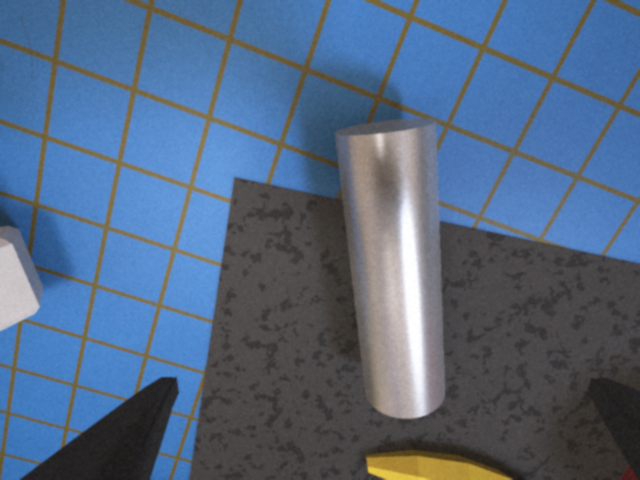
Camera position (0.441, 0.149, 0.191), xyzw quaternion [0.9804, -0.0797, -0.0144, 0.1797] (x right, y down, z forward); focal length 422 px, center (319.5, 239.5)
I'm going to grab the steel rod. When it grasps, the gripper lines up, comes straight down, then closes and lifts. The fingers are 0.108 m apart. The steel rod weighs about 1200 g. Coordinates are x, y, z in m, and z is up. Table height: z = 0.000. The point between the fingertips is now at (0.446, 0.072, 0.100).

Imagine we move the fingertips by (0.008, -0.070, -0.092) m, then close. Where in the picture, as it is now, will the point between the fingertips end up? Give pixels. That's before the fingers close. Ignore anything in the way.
(388, 371)

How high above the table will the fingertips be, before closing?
0.009 m

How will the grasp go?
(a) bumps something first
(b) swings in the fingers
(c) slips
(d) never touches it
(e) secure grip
b

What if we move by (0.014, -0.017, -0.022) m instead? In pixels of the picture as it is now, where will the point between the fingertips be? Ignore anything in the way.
(422, 375)

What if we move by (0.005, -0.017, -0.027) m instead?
(393, 368)
